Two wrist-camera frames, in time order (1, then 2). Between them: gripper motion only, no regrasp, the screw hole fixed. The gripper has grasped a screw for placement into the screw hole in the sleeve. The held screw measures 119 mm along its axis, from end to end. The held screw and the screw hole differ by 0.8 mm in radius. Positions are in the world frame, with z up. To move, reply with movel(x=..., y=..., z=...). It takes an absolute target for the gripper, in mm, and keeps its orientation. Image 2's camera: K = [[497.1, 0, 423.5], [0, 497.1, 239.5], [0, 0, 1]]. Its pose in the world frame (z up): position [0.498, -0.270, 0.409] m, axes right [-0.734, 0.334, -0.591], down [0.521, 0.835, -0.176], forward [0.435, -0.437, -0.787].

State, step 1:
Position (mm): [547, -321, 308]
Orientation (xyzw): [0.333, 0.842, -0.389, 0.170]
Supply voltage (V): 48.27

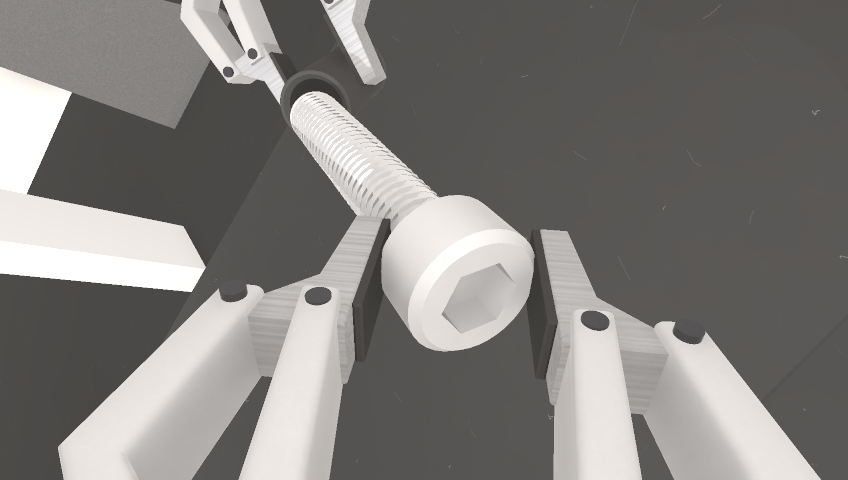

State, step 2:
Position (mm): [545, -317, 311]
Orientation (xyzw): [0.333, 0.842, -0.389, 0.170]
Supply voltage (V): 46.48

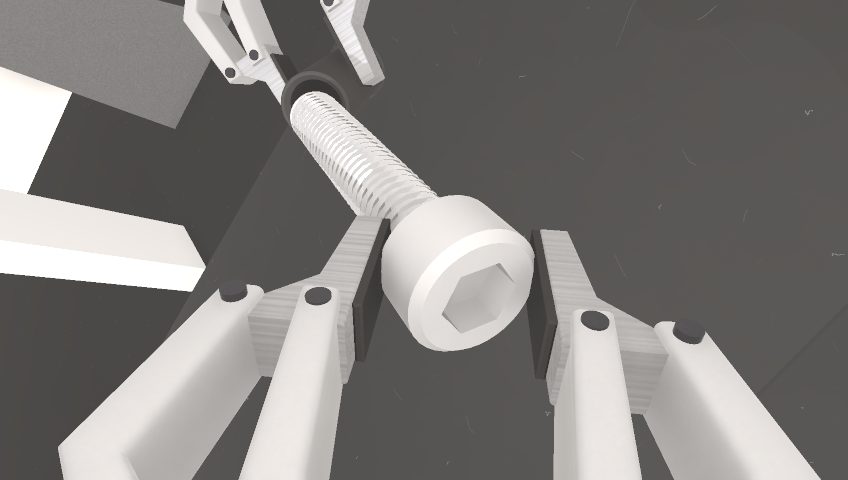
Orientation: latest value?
[0.333, 0.842, -0.389, 0.170]
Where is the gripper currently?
[545, -317, 311]
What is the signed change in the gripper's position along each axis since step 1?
[-2, 4, 3]
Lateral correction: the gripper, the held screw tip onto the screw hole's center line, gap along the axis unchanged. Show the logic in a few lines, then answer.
Now at [545, -317, 311]
Move by [2, -1, 2]
x: 545 + 2 = 547
y: -317 - 1 = -318
z: 311 + 2 = 313
Final answer: movel(x=547, y=-318, z=313)
